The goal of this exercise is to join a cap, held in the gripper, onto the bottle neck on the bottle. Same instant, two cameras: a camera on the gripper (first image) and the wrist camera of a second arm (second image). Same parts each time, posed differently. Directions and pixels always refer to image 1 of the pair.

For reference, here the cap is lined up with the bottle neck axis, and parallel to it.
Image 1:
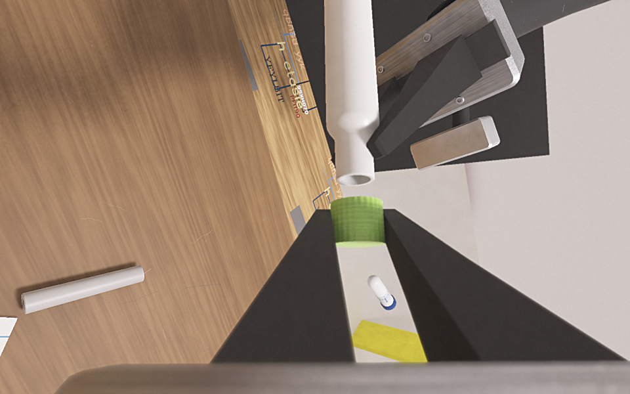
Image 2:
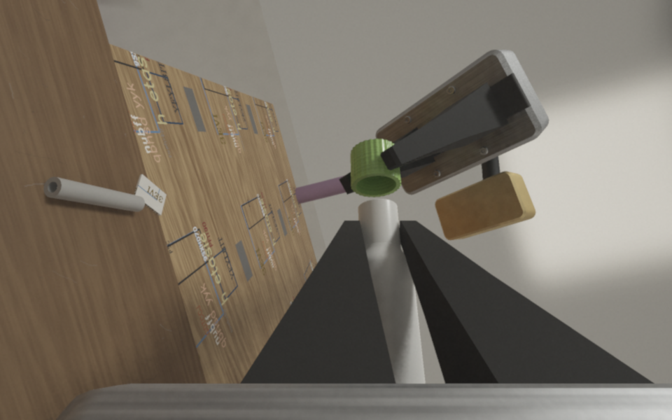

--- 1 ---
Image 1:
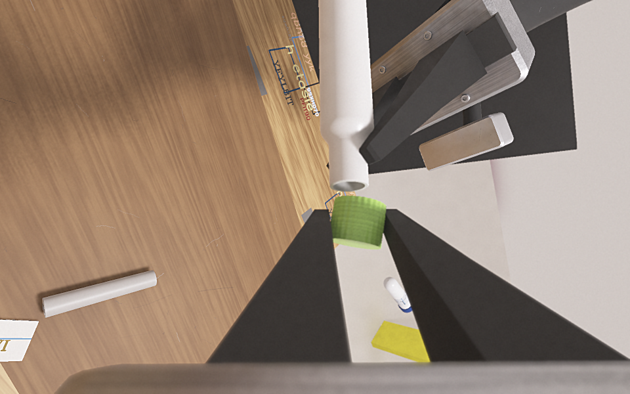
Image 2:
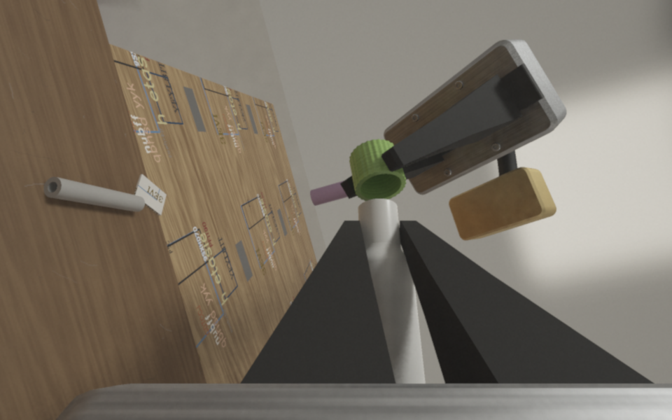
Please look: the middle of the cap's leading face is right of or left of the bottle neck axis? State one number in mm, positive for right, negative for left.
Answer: 4.5

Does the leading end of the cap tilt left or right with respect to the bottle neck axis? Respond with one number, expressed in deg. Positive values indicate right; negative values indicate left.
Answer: 11

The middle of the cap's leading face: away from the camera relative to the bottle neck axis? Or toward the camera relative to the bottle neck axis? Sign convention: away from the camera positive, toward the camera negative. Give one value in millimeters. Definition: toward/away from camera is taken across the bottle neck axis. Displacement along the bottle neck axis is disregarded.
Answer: 2.4
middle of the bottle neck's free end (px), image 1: (348, 186)

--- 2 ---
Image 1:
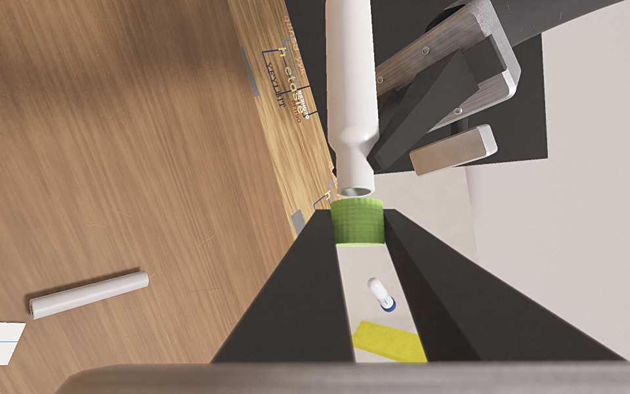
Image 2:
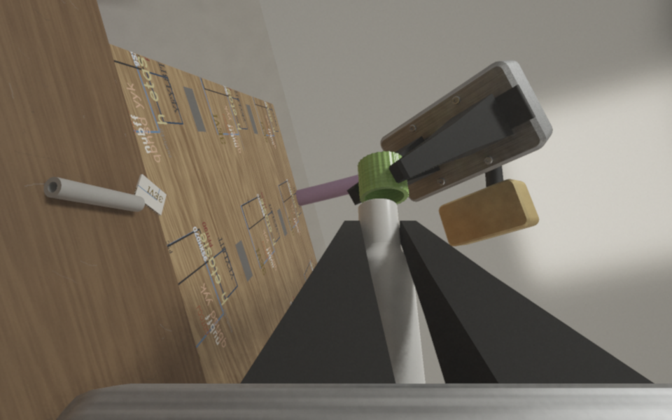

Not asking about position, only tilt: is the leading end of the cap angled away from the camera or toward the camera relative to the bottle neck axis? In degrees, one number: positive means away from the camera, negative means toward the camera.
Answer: -2

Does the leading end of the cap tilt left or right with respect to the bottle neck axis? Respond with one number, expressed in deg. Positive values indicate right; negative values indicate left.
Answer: 0

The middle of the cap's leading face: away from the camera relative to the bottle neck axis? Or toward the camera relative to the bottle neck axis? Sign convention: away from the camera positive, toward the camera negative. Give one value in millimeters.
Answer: -5.9
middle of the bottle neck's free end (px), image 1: (355, 192)

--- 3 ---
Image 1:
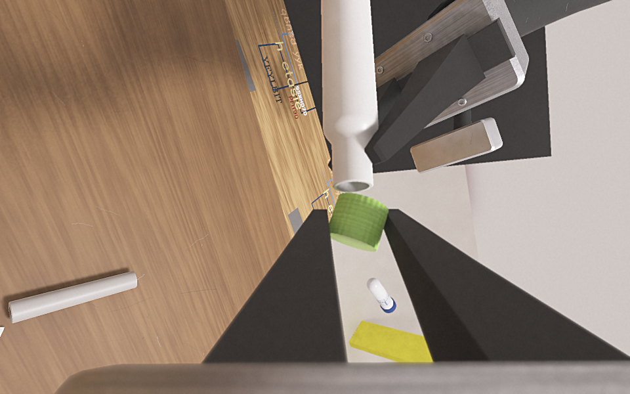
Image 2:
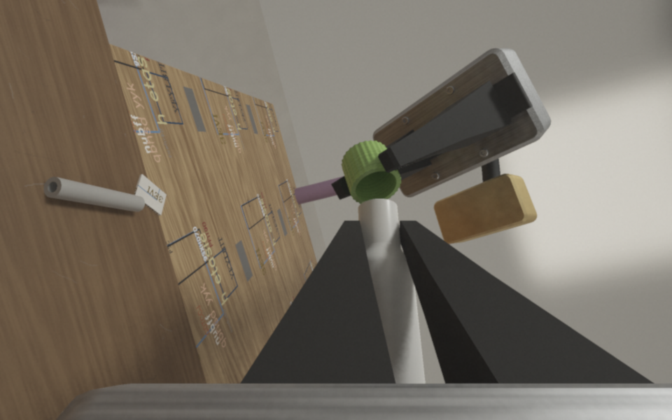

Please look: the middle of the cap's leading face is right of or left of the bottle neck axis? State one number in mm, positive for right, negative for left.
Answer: 4.0

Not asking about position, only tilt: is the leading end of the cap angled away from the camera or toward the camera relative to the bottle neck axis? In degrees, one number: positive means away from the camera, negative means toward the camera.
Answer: 4

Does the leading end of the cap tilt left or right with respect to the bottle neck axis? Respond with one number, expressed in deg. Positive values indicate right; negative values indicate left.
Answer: 19

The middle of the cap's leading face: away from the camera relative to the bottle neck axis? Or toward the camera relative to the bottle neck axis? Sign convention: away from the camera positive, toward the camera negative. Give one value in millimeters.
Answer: 5.9
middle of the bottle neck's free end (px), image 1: (352, 186)
